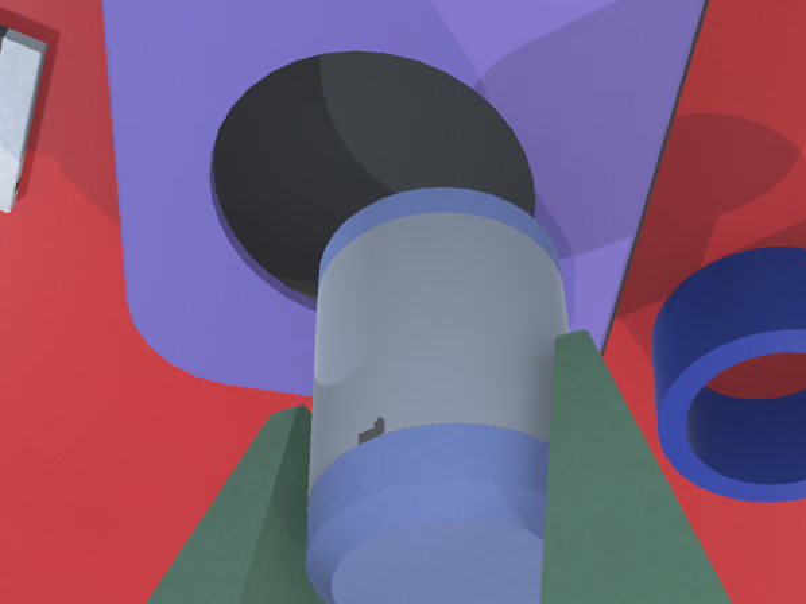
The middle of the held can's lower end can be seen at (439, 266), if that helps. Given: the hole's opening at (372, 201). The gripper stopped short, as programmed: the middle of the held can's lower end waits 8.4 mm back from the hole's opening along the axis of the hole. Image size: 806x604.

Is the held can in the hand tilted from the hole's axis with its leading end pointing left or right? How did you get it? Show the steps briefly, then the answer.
Leading end at (439, 266)
30 mm back along its center line: (451, 530)
If it were straight, that would be at (408, 504)
The difference has a component of 47.8 px right
At about 12.74 px/mm, that's 47.8 / 12.74 = 3.8 mm
Its rear end leans asin(3.8 / 30) = 7° that way, so its leading end points left
=> Left

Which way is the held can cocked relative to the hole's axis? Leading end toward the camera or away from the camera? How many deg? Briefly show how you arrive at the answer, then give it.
Leading end at (439, 266)
30 mm back along its center line: (451, 530)
If it were straight, that would be at (408, 504)
The difference has a component of 22.0 px away from the camera
At about 8.28 px/mm, that's 22.0 / 8.28 = 2.7 mm
Its rear end leans asin(2.7 / 30) = 5° that way, so its leading end points toward the camera
=> Toward, 5 degrees

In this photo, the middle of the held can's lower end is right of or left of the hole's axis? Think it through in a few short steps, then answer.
Leading end at (439, 266), hole at (372, 201)
Gap along the axis ≈ 8.4 mm
Pushed straight in, it lands at (446, 214)
Its miss has a component of 75.0 px right
Scale that way ≈ 10.05 px/mm
Offset = 75.0 / 10.05 = 7.5 mm
=> Right
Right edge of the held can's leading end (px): (535, 274)
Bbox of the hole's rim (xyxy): [210, 51, 535, 325]
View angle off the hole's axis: 36 degrees
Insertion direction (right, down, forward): [0.06, -0.70, 0.71]
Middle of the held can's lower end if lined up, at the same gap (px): (361, 252)
